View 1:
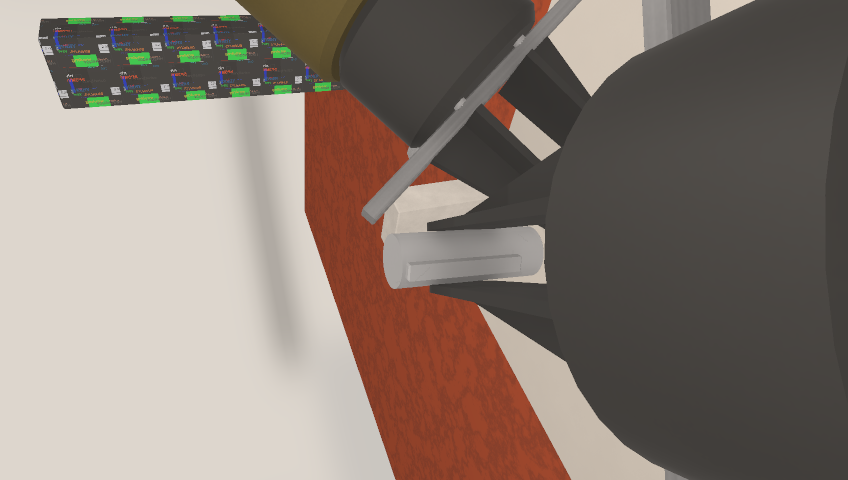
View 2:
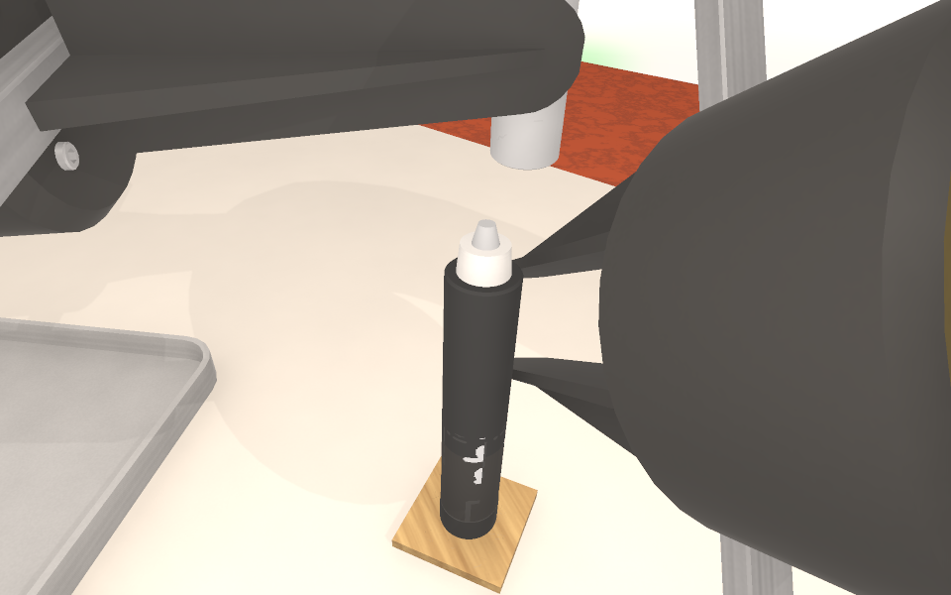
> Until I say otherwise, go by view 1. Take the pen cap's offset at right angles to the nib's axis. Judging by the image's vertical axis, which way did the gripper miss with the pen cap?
Down
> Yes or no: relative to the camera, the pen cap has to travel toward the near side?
Yes
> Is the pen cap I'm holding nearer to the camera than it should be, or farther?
It's farther than it should be.
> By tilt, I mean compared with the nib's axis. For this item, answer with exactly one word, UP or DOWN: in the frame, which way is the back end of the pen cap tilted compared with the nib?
UP
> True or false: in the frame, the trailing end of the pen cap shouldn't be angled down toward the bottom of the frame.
False
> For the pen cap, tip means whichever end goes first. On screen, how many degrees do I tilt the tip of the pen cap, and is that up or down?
6.2°, up
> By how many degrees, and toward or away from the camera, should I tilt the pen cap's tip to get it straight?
2.8 degrees, toward the camera.
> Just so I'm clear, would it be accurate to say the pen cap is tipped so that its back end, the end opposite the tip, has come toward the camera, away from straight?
Yes
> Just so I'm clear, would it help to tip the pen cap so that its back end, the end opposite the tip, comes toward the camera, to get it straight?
No
